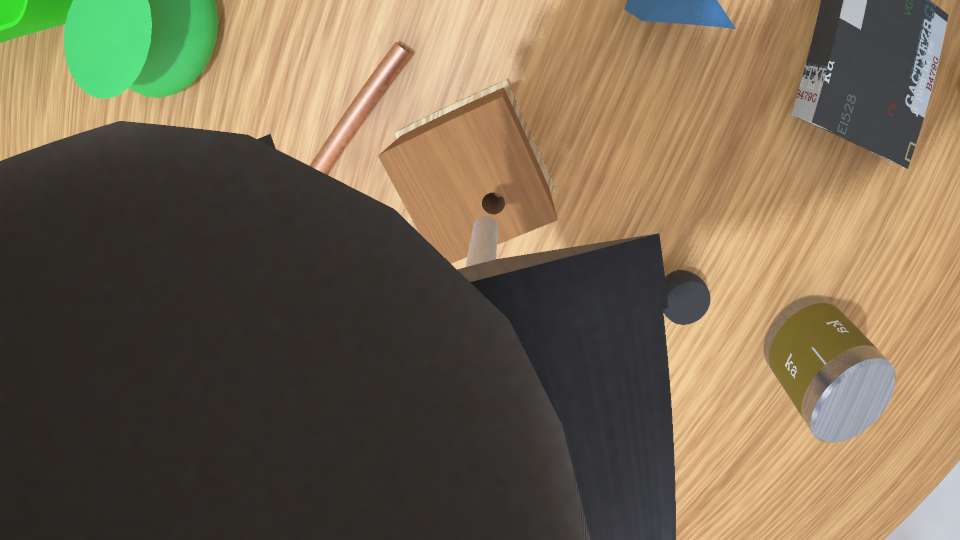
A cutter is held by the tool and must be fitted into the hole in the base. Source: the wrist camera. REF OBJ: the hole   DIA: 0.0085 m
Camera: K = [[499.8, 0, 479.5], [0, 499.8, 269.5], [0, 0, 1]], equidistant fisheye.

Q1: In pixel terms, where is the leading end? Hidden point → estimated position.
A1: (485, 226)
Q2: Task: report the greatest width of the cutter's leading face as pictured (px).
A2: 20 px
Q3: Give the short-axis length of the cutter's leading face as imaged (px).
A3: 18 px
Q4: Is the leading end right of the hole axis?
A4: no
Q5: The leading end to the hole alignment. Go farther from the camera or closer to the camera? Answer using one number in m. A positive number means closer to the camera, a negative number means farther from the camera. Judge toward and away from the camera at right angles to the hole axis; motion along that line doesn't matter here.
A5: -0.0026
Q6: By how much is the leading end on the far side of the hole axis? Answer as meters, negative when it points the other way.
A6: -0.0026
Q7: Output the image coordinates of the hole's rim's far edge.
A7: (492, 214)
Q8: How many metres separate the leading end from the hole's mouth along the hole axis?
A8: 0.0318 m
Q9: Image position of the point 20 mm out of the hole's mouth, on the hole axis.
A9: (491, 222)
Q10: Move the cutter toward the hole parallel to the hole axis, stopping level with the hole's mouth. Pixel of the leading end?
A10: (489, 196)
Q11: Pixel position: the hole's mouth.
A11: (493, 203)
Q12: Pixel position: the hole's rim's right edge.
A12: (504, 204)
